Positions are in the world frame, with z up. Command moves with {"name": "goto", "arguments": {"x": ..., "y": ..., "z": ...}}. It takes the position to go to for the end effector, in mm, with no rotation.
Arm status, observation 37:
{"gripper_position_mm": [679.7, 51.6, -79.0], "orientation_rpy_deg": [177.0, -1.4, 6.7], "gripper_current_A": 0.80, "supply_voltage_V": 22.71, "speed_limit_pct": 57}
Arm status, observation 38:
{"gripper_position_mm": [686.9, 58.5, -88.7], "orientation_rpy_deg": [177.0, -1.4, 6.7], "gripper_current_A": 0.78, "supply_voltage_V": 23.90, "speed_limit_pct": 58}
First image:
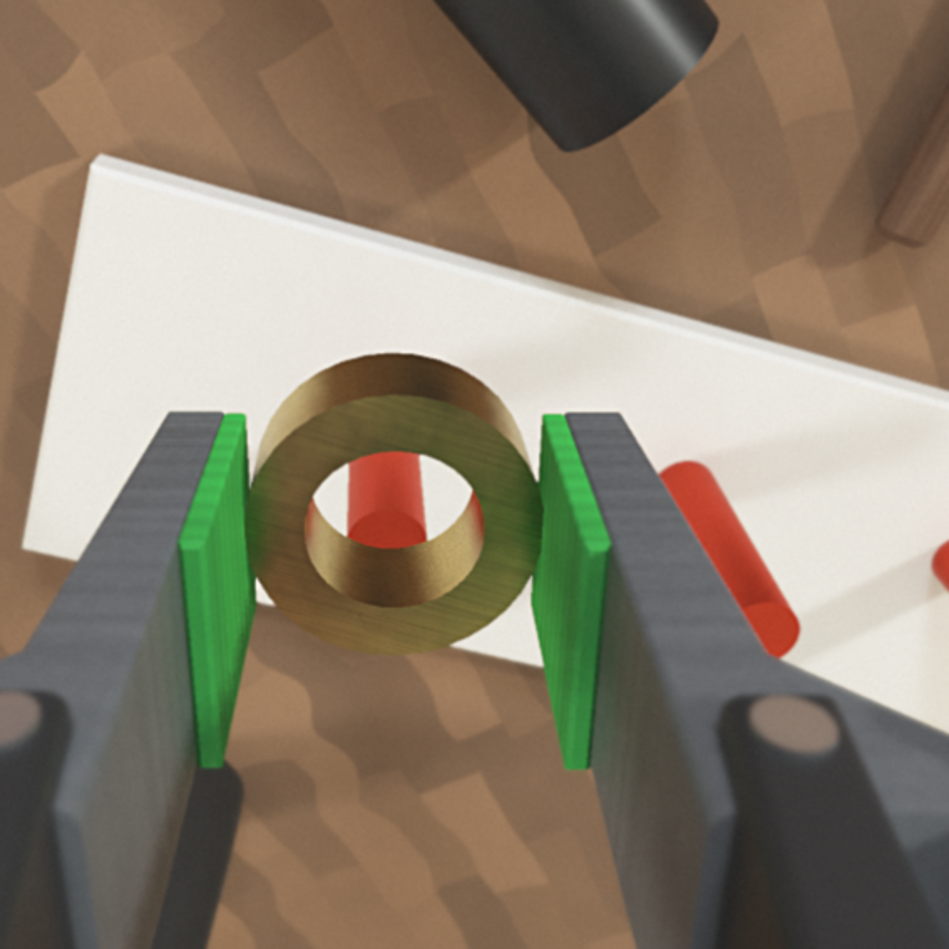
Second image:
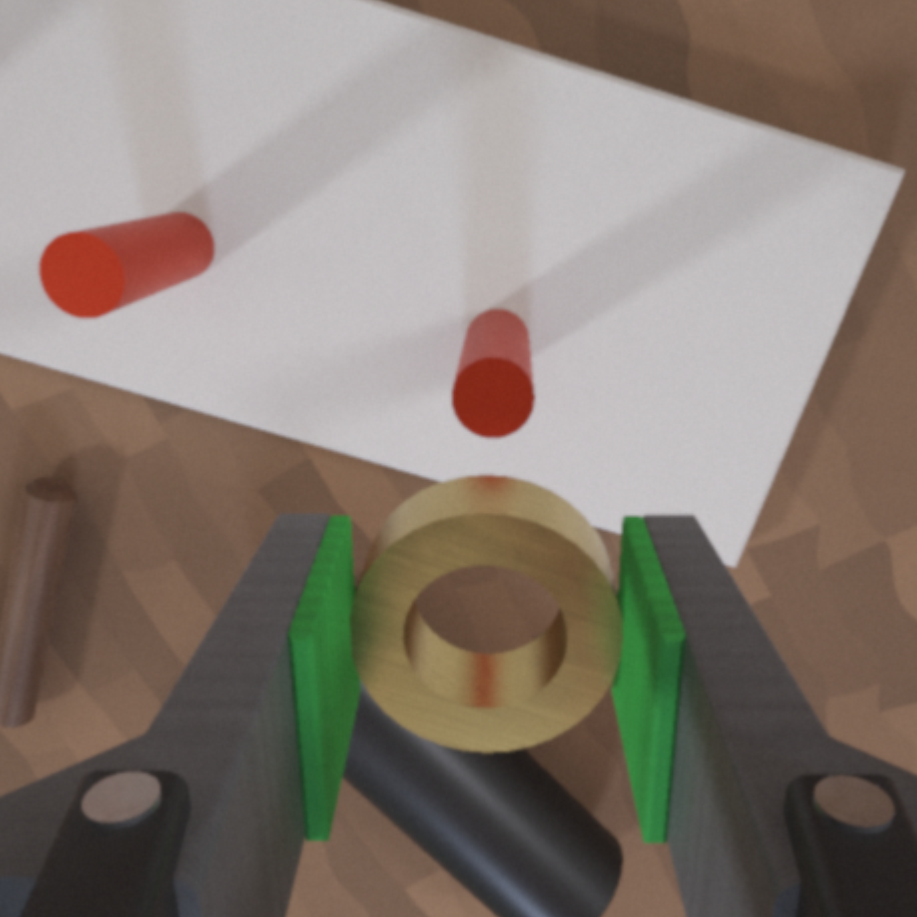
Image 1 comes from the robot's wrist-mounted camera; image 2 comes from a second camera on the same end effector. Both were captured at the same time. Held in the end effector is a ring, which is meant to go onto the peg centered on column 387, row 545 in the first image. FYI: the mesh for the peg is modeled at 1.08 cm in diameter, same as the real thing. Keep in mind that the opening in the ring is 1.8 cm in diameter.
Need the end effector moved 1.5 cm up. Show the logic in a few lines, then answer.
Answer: Now at [686.9, 58.5, -88.7]
Move by [0.0, 0.0, 15.0]
x: 686.9 + 0.0 = 686.9
y: 58.5 + 0.0 = 58.5
z: -88.7 + 15.0 = -73.7
Final answer: {"name": "goto", "arguments": {"x": 686.9, "y": 58.5, "z": -73.7}}

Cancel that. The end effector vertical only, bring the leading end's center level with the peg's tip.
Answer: {"name": "goto", "arguments": {"x": 686.9, "y": 58.5, "z": -104.5}}

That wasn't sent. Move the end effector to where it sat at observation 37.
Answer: {"name": "goto", "arguments": {"x": 679.7, "y": 51.6, "z": -79.0}}
